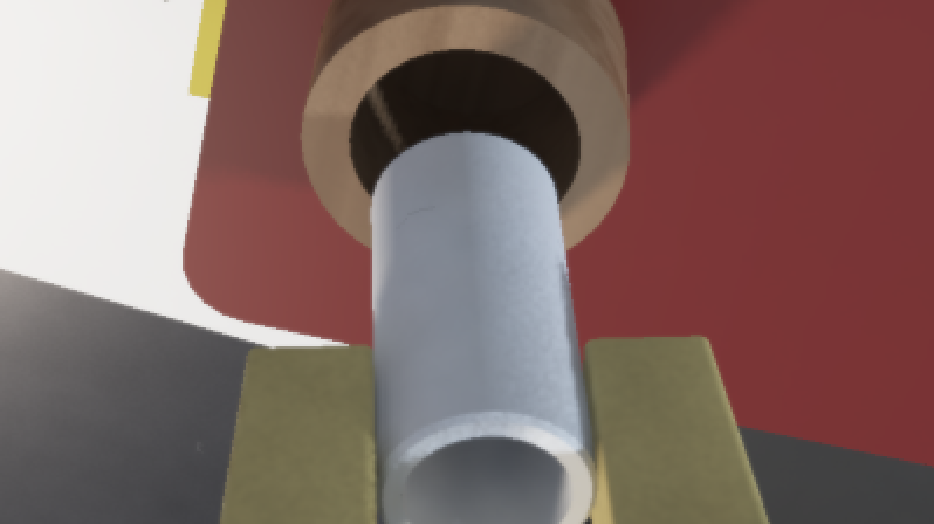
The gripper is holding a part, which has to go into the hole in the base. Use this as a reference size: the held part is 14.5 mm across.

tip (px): (464, 208)
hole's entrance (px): (464, 148)
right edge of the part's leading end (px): (556, 210)
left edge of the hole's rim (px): (349, 138)
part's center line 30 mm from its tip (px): (486, 490)
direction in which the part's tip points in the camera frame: [-0.04, -0.61, 0.79]
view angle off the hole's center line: 34.6 deg
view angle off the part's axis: 38.1 deg
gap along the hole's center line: 2 mm
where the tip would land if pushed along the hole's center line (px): (465, 191)
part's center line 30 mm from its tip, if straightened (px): (442, 481)

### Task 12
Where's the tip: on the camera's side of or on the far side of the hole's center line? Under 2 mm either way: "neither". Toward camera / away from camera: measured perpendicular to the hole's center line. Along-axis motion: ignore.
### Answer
far side

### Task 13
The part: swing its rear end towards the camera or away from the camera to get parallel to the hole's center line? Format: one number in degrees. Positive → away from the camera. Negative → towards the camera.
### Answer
-1.2

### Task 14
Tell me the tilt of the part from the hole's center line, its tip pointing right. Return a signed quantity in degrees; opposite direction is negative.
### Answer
-5.7
